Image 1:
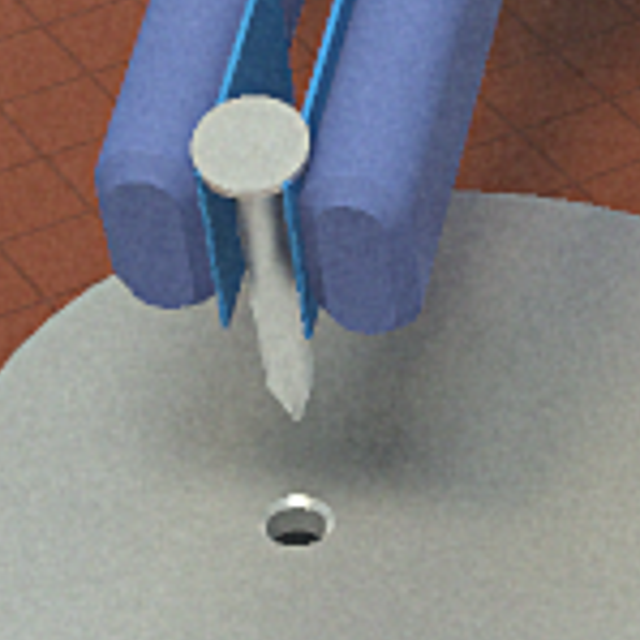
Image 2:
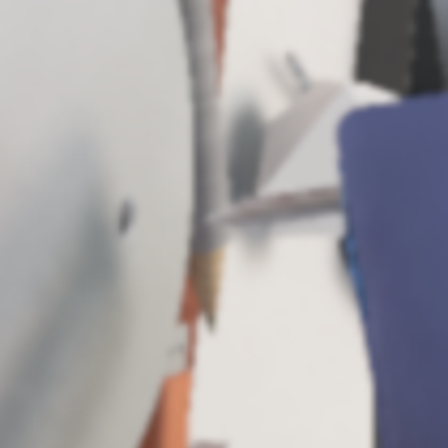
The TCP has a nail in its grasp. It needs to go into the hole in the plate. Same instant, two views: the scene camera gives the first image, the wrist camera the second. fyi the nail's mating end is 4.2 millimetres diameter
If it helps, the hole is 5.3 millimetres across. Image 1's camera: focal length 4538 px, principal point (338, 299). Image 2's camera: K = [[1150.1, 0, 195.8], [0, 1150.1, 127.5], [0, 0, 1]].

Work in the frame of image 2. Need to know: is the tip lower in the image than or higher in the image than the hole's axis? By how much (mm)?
0.3 mm higher

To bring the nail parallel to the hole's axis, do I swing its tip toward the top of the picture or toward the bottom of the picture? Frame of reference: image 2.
up

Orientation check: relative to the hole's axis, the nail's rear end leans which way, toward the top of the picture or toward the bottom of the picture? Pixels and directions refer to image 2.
up

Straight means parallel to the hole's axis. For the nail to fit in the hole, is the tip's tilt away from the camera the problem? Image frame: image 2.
No

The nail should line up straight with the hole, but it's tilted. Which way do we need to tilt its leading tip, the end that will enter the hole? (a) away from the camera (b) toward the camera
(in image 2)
a
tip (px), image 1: (297, 417)
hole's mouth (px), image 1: (296, 521)
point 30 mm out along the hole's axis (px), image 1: (285, 239)
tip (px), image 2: (206, 219)
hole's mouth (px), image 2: (128, 218)
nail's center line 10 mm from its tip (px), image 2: (279, 208)
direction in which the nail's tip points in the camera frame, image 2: [-0.99, 0.15, 0.03]
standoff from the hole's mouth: 11.4 mm
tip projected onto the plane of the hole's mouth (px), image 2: (127, 215)
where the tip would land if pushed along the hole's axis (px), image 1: (301, 521)

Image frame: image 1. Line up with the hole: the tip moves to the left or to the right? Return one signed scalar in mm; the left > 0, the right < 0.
0.4
